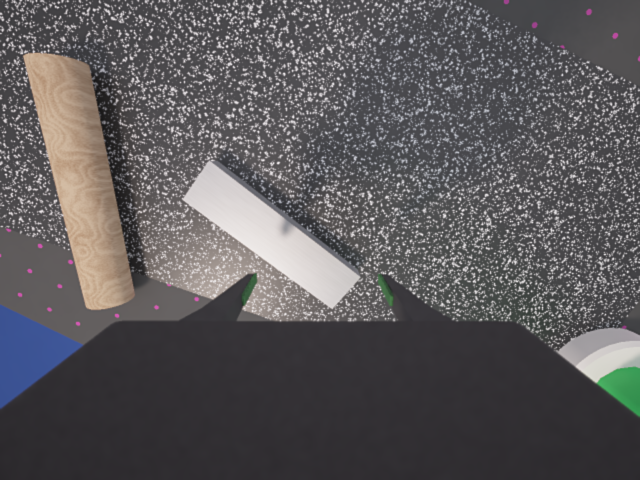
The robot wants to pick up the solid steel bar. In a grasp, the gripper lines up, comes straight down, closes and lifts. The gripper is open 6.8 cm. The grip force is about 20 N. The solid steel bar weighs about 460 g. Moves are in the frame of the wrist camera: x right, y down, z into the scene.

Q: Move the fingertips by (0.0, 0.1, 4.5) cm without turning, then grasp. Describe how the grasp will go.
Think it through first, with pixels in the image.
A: Open fingertips: (270, 271) and (364, 271)
Their height above the table: 0.5 cm
Way in: clear.
The fingers overlap it by 1.0 cm from their tips.
Width at the pads: 5.2 cm
Once gripped, the pads press on it about 15° from head-on.
Weight: about 460 g
Center of mass: (276, 237), 4.1 cm horizontally from the middle of where it's gripped
That's more twist than the pads can resist.
Answer: It swings in the fingers, since they grip too far from its center of mass.
